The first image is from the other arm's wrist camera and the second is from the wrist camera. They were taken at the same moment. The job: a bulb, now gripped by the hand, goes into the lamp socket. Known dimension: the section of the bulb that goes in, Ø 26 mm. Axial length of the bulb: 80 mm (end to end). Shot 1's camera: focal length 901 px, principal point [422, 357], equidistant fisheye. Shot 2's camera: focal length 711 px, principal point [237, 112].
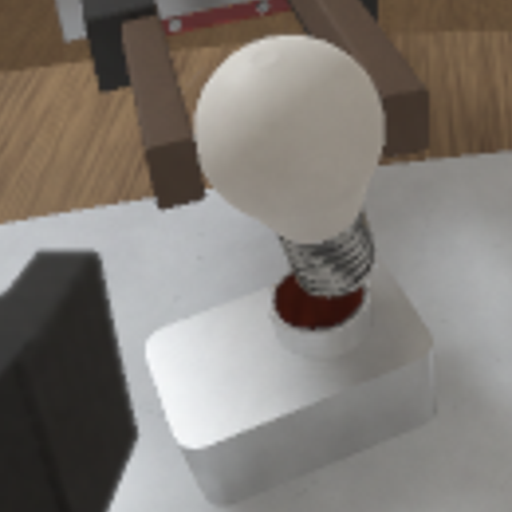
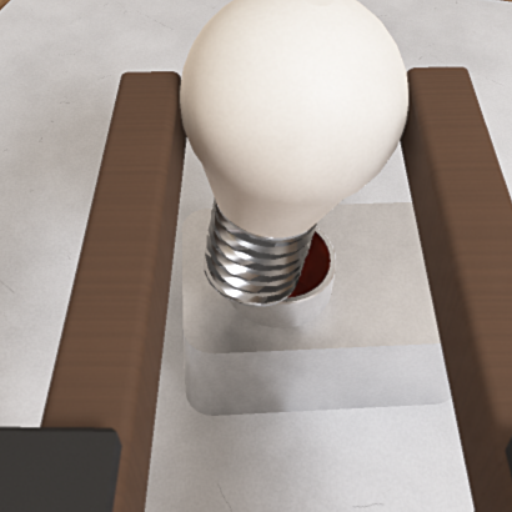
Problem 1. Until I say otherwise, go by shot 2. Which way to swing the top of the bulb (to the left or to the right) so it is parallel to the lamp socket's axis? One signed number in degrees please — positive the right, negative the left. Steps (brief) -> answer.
Leading end at [250, 269]
50 mm back along its center line: [287, 118]
If it were straight, that would be at [260, 126]
The difference has a component of 26.5 px to the right
At about 4.59 px/mm, that's 26.5 / 4.59 = 5.8 mm
Its top leans asin(5.8 / 50) = 7° that way, so its leading end points to the left
Answer: -7

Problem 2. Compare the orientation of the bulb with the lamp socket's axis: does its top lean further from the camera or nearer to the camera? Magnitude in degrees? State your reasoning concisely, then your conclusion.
If it were straight, the bulb would be seen about 37° from end-on
It's seen about 42° from end-on
Its top leans 42 - 37 = 5° further from the camera, so its leading end points nearer to the camera
Answer: 5° further

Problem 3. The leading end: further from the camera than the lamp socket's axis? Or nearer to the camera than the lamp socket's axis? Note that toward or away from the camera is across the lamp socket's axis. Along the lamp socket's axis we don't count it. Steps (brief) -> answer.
Shot 2: leading end at [250, 269], lamp socket at [280, 255]
Shot 1: leading end at [336, 265], lamp socket at [317, 295]
Let g be the gap along the axis, d the offset away from shot 2's camera, and s the offset to the right in shot 2
s ≈ -7.5 mm
In shot 2 it looks -4.5 mm out along the axis: 0.62 g + 0.78 d + 0.02 s = -4.5
In shot 1 it looks 7.6 mm out along the axis: 0.7 g - 0.72 d - 0.04 s = 7.6
Solving: g = 2.6 mm, d = -7.6 mm
Answer: Nearer
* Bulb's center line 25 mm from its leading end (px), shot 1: [316, 210]
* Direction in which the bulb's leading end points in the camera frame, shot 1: [0.14, 0.54, 0.83]
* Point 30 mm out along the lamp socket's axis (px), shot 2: [288, 177]
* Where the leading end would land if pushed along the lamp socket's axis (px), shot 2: [250, 275]
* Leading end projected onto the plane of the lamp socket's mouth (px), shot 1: [337, 271]
